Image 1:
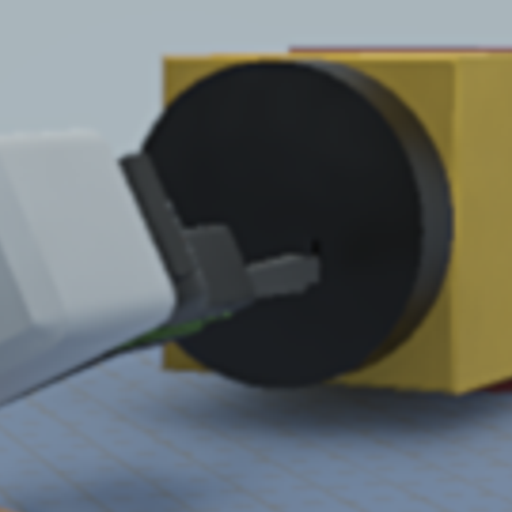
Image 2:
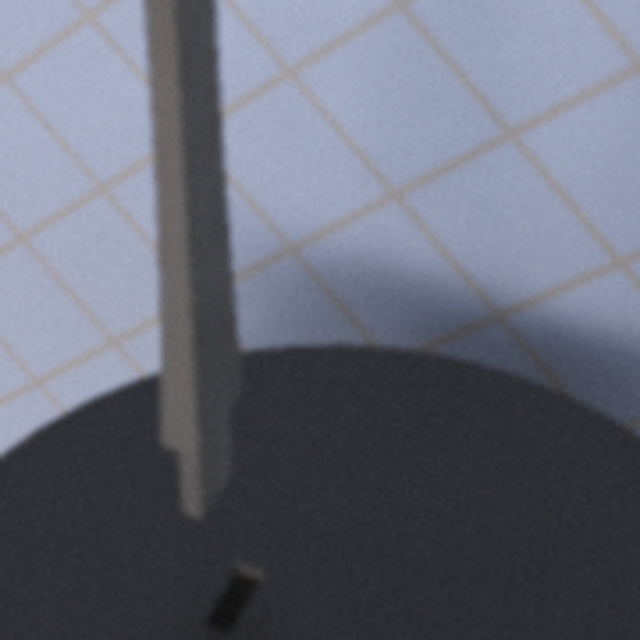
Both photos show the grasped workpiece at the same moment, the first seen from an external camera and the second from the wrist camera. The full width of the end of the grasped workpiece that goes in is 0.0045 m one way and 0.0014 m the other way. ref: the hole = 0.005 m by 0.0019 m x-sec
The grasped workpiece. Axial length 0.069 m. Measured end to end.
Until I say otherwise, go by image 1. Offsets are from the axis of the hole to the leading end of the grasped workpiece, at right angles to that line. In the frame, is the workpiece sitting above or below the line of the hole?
Below
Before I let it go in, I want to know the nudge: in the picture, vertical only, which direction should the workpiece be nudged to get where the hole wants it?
Up
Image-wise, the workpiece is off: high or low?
Low
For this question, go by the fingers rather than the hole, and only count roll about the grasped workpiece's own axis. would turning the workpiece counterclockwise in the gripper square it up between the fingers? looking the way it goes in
yes
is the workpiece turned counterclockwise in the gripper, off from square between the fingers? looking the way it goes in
no
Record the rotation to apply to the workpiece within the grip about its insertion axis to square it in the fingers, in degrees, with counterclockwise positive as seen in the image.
+26.8°
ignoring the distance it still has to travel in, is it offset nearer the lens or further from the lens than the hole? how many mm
nearer the lens, 2.4 mm
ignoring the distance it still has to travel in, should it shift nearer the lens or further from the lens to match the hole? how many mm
further from the lens, 2.4 mm
